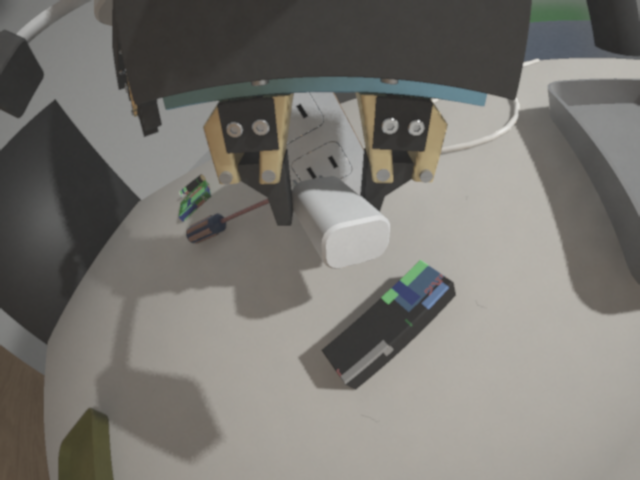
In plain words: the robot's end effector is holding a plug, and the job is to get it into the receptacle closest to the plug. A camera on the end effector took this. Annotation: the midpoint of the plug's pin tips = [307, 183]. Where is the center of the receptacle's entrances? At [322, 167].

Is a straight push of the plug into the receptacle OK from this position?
No. Tilt the plug's back end 15° left and 8° away from the camera, pivoting on its tip. Roll it 27° counterclockwise, as seen from its back end. Shift the plug 8.3 mm right. Then push it straight in.
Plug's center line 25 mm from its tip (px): [324, 204]
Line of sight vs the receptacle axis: 26°
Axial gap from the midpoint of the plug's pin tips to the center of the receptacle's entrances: 15.1 mm
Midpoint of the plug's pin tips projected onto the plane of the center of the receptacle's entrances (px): [306, 169]
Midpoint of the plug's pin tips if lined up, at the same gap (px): [324, 181]
